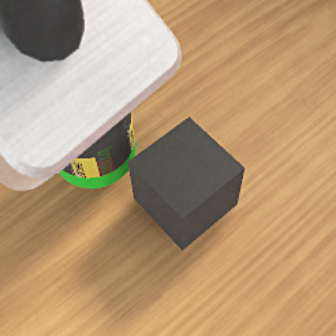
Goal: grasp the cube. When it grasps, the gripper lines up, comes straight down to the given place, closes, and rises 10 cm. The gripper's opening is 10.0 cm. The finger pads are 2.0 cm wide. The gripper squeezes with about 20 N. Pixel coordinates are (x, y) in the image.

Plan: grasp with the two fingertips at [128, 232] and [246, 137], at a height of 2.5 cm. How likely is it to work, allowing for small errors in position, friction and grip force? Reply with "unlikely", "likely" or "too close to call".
likely
